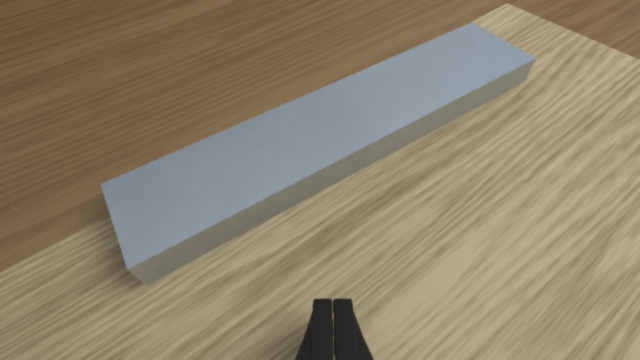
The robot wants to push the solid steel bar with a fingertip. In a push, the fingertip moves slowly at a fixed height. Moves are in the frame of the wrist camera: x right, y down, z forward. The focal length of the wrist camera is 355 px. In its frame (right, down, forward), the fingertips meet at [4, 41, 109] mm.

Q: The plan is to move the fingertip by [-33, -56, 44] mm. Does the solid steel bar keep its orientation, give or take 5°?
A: No.

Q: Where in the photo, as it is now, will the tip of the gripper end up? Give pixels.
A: [253, 145]

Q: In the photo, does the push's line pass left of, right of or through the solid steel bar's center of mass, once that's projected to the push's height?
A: Left of it

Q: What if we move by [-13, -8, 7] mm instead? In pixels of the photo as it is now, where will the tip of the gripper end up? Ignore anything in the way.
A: [291, 281]
